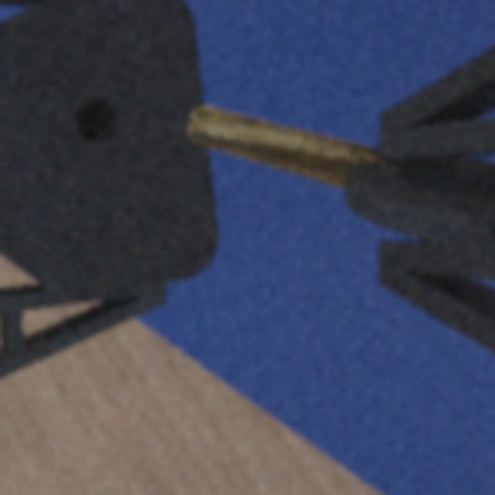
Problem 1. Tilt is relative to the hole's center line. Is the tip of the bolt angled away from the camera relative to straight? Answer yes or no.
no
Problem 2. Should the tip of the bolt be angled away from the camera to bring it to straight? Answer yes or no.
yes
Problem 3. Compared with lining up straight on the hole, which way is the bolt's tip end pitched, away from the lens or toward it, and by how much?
Toward the lens, 20°
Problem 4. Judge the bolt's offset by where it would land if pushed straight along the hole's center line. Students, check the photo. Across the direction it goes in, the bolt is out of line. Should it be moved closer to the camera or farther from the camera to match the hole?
Closer
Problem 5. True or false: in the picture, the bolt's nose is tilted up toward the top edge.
True
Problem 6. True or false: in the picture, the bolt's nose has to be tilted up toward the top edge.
False
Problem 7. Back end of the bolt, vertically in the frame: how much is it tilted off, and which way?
11°, down
